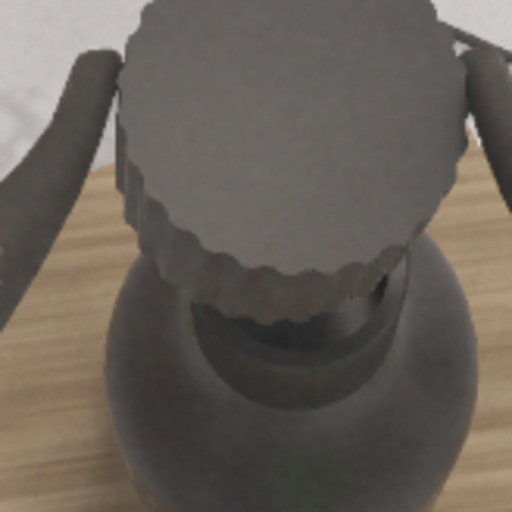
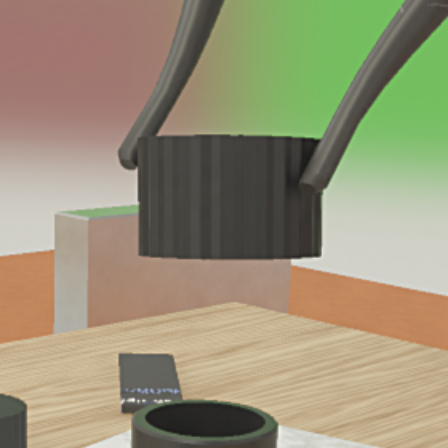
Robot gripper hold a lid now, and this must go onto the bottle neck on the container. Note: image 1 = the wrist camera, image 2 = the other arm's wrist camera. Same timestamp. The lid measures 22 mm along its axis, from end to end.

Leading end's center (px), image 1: (273, 160)
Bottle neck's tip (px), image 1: (298, 255)
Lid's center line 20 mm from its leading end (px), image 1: (294, 99)
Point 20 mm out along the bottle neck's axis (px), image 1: (301, 198)
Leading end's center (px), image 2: (230, 255)
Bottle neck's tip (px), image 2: (205, 419)
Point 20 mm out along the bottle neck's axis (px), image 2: (209, 320)
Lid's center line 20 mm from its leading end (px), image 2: (230, 148)
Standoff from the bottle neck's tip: 33.0 mm
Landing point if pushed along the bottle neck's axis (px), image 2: (222, 421)
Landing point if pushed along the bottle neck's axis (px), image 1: (271, 261)

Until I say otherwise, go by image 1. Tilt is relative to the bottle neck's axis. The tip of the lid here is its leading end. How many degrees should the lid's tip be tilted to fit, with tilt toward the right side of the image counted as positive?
5.8°

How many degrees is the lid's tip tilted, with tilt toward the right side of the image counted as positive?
-5.8°

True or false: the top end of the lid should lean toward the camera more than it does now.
False

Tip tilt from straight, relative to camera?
4.9° away from the camera.

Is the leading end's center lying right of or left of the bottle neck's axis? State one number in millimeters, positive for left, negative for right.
3.5
